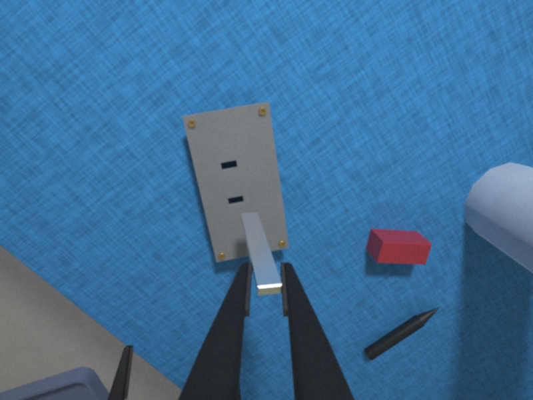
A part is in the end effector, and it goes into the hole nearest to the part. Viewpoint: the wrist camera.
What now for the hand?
Turn the part 8.3° counterclockwise, as seen from its back end. Shift the part 7 mm left. Then push it straight in.
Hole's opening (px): [235, 200]
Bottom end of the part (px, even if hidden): [249, 215]
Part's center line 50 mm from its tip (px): [259, 251]
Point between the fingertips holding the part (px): [266, 265]
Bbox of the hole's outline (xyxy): [227, 195, 243, 205]
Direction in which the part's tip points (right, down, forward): [-0.16, -0.36, 0.92]
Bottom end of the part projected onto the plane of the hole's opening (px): [245, 199]
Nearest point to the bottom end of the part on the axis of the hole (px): [238, 217]
